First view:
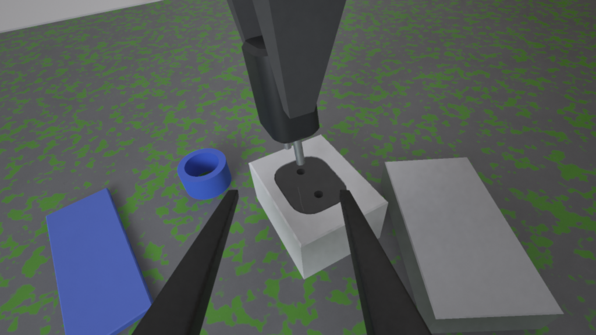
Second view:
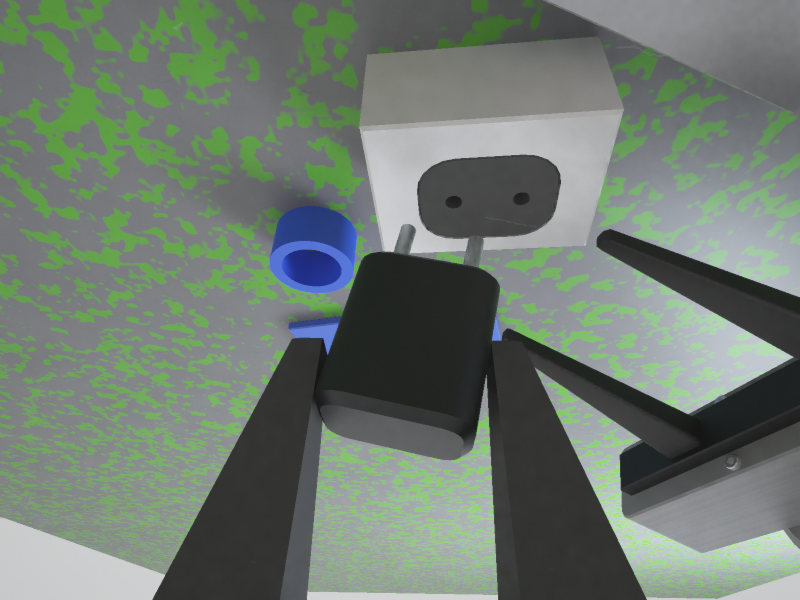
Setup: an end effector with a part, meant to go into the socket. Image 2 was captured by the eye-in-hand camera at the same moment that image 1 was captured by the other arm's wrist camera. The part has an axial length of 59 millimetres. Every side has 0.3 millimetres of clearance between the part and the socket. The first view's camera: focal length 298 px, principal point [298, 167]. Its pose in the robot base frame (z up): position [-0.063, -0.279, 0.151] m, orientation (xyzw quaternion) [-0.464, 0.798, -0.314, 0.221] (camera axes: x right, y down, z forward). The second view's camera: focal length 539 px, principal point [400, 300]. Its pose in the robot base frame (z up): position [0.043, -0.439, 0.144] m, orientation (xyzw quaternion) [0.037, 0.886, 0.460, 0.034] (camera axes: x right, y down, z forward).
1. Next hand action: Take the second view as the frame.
Swing the part's tail end 12.0° to the right, pivoting on its leading end. Twist it 4.7° anticlockwise, as seen from its tail end. Move the part 13.0 mm to the right and 1.1 mm toward the viewer. Then guide it straight in.
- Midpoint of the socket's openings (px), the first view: [309, 182]
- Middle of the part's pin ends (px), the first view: [294, 155]
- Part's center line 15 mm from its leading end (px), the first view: [289, 130]
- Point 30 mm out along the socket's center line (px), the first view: [307, 139]
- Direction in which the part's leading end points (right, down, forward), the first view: [0.15, 0.82, 0.55]
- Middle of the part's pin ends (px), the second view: [442, 233]
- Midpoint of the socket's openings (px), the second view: [487, 200]
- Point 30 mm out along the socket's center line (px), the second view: [495, 285]
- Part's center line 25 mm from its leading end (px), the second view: [423, 306]
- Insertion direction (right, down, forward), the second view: [0.03, -0.82, 0.57]
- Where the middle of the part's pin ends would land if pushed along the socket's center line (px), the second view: [441, 207]
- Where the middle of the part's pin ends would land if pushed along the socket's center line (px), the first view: [295, 169]
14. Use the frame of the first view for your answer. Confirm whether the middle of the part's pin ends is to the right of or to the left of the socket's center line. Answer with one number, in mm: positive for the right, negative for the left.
-7.1
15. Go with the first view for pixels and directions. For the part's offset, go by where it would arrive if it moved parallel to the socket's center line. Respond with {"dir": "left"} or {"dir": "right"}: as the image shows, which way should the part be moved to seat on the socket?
{"dir": "right"}
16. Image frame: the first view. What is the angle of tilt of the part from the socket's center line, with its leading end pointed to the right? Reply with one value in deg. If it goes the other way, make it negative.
4.8
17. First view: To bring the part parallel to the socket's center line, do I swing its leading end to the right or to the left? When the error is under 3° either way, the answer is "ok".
Left
